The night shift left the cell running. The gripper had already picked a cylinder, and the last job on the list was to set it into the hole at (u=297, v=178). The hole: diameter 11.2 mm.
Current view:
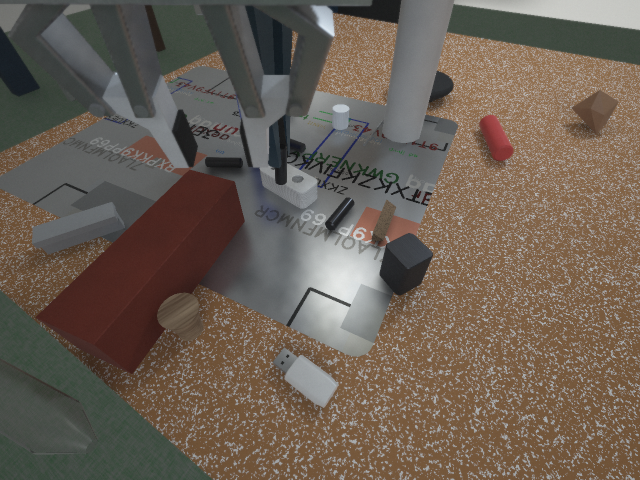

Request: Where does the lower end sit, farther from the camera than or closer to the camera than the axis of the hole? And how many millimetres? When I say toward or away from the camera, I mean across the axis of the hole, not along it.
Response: 6 mm closer
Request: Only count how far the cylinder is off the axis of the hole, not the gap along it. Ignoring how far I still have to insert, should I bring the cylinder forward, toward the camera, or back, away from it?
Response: I should bring it back.
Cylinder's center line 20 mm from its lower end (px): [280, 165]
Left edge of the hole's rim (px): [291, 179]
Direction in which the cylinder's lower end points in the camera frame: [-0.07, 0.65, 0.76]
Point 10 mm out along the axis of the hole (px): [296, 170]
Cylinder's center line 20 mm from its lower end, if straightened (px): [279, 164]
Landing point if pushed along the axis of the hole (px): [281, 184]
